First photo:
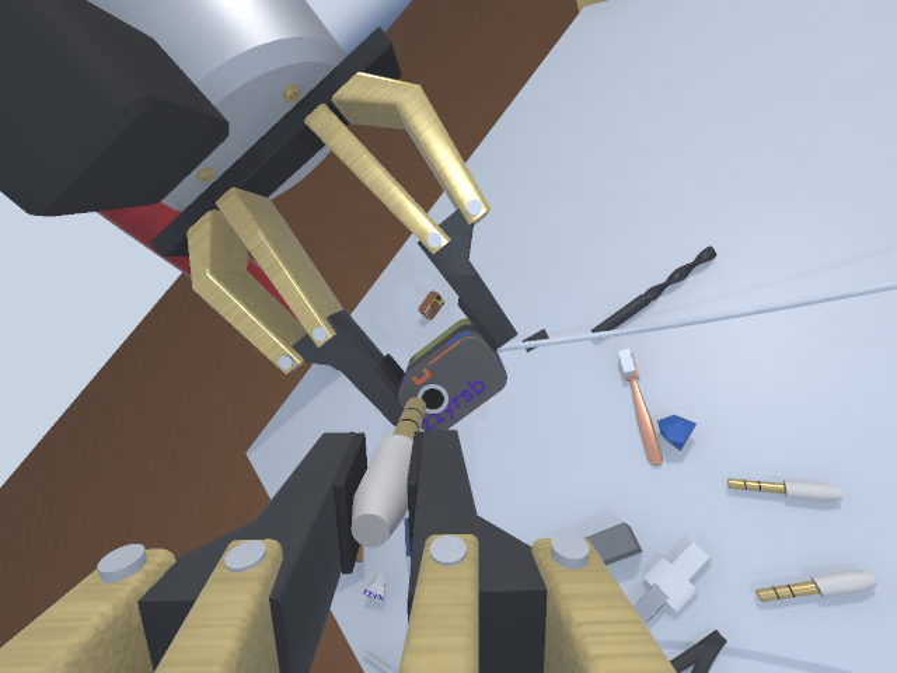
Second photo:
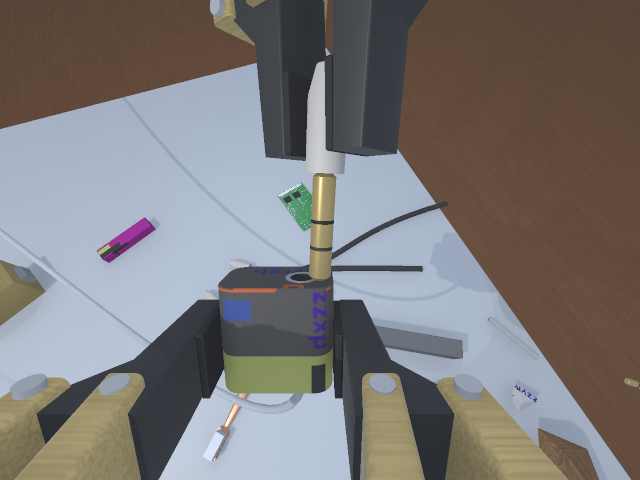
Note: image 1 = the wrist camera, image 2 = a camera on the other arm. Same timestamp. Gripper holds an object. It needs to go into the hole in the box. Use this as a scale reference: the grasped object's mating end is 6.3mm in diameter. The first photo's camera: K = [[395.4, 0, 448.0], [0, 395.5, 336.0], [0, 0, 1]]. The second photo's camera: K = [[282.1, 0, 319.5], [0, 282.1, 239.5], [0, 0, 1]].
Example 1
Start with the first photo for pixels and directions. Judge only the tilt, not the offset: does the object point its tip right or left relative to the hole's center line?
right
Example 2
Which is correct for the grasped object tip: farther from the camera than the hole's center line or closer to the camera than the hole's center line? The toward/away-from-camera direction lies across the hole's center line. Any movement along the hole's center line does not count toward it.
farther
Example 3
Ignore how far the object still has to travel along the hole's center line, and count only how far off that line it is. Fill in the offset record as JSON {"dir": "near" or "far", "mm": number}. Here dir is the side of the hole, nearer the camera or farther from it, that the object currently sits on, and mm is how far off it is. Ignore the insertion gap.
{"dir": "far", "mm": 2.9}
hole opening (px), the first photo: [432, 399]
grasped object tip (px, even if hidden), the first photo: [416, 405]
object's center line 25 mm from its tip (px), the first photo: [402, 444]
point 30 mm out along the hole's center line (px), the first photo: [427, 446]
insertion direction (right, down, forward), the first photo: [0.00, -0.22, 0.98]
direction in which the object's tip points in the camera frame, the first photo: [0.07, -0.22, 0.97]
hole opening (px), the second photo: [302, 277]
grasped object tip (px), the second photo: [319, 277]
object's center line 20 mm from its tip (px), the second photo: [322, 210]
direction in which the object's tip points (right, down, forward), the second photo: [-0.05, 0.97, 0.24]
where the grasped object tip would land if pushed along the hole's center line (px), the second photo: [319, 278]
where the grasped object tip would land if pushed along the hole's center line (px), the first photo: [416, 405]
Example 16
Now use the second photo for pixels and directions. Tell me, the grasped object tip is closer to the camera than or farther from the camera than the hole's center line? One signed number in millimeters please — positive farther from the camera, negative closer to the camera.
-1.7
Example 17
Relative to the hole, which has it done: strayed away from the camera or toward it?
toward
